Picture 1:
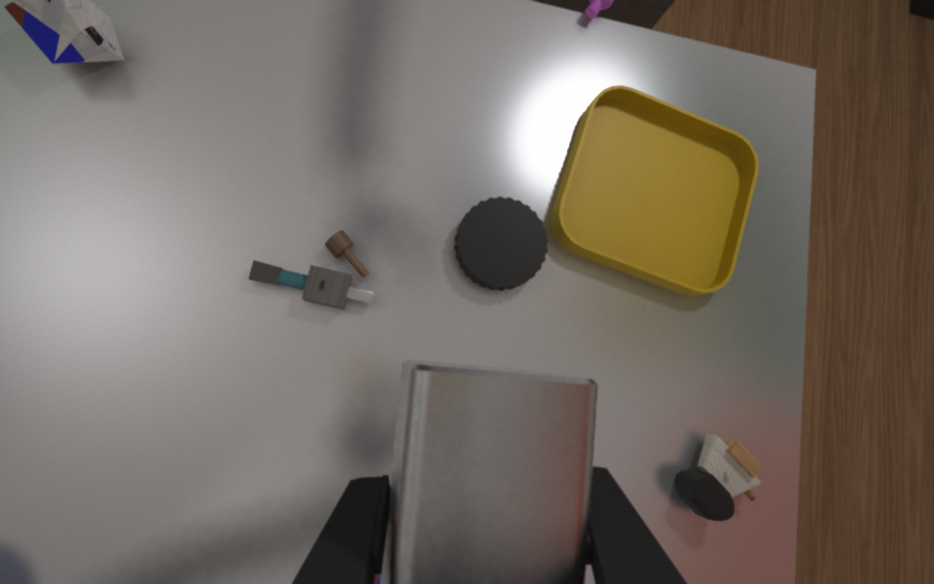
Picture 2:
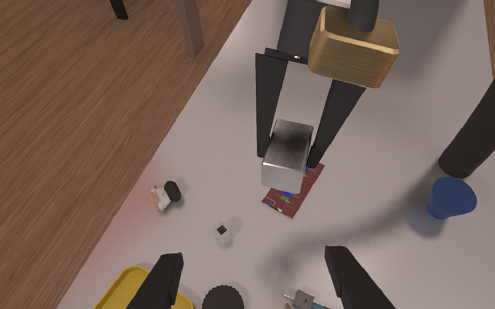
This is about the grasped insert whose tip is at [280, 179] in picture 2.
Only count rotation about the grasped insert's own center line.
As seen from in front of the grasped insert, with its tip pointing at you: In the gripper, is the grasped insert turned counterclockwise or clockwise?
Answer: counterclockwise
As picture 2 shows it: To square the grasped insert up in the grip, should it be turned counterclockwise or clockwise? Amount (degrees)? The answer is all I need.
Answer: clockwise, 10°
